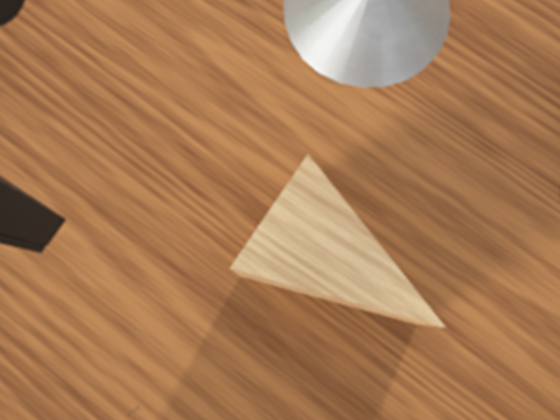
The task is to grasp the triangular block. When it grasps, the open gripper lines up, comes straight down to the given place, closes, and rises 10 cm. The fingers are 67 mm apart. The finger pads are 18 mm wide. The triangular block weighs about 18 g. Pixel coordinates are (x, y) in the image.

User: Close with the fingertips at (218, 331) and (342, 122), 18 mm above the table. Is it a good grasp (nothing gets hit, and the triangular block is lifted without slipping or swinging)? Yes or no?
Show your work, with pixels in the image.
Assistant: Way in: clear.
The fingers overlap it by 17 mm from their tips.
Width at the pads: 34 mm
Once gripped, the pads press on it head-on.
Weight: about 18 g
Center of mass: (322, 254), 13 mm horizontally from the middle of where it's gripped
The pads can hold that.
Answer: Yes
